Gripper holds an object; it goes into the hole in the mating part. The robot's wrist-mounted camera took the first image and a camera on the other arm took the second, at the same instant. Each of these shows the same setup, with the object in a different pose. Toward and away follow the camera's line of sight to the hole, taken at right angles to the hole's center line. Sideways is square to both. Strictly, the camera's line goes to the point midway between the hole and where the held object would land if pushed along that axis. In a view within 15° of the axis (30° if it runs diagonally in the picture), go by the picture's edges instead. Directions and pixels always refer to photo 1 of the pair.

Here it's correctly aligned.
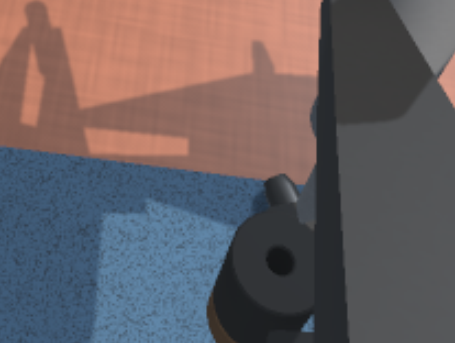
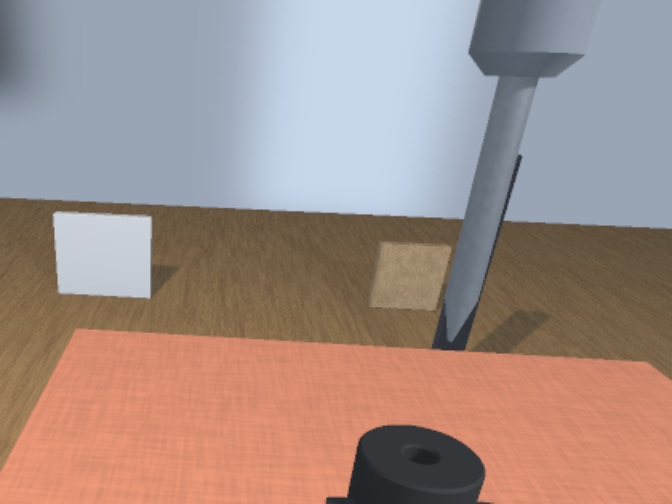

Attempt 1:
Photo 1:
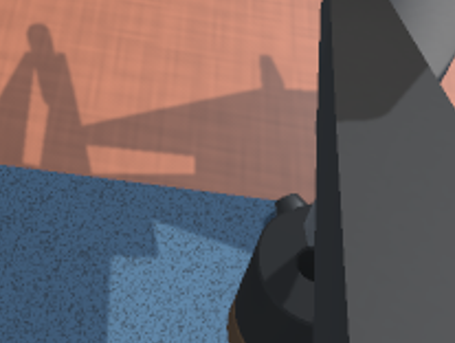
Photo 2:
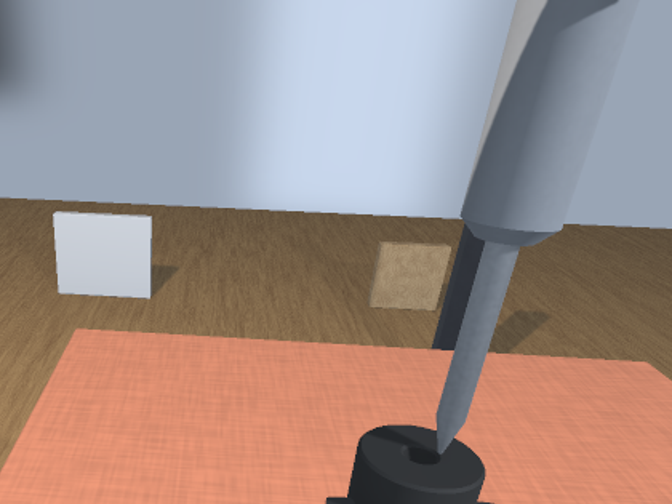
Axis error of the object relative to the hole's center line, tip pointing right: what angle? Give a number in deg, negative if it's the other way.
1

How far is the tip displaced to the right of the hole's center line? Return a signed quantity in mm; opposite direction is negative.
-1.6

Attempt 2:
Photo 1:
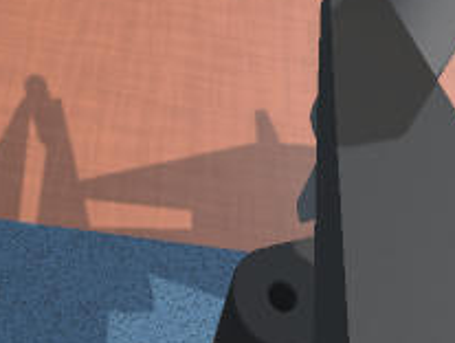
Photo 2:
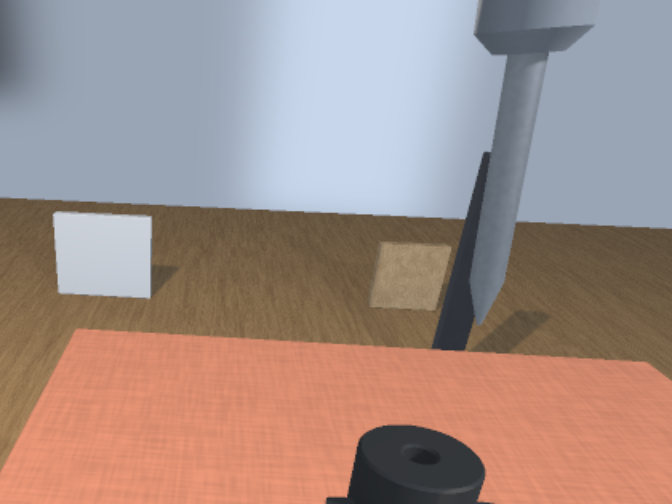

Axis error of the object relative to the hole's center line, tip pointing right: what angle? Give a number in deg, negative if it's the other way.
-3

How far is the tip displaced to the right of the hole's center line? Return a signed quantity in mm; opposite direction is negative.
-1.4
